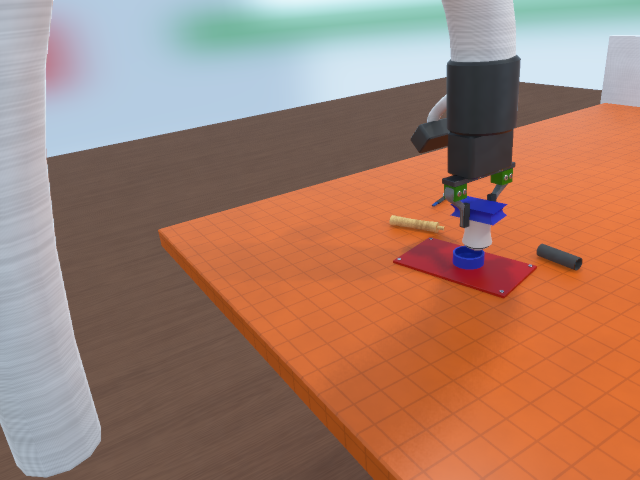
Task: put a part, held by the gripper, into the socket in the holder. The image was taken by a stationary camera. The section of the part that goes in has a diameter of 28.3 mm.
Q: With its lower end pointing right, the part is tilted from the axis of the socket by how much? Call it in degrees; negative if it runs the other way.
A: 0
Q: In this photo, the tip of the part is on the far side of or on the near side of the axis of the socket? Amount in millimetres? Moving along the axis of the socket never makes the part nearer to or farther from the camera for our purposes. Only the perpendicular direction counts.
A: Can't tell exactly from this view: somewhere between 1 mm to the far side and 12 mm to the far side. I'd look again from closer, or from another side.
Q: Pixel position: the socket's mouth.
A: (468, 252)
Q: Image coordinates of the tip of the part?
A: (476, 247)
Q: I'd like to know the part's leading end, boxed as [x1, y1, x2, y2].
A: [470, 245, 482, 250]
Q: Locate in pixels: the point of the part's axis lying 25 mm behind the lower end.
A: (477, 228)
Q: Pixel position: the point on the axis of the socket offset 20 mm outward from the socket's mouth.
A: (469, 236)
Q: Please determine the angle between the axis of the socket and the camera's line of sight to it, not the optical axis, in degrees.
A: 63°
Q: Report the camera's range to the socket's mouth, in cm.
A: 64.5 cm
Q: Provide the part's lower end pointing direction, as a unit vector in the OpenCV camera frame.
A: [0.08, 0.90, 0.42]
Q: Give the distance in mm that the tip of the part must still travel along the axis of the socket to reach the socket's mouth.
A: 5 mm
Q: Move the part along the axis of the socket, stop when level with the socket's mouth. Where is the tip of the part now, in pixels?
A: (476, 251)
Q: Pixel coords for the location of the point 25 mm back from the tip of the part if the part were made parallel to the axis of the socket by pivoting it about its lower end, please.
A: (477, 228)
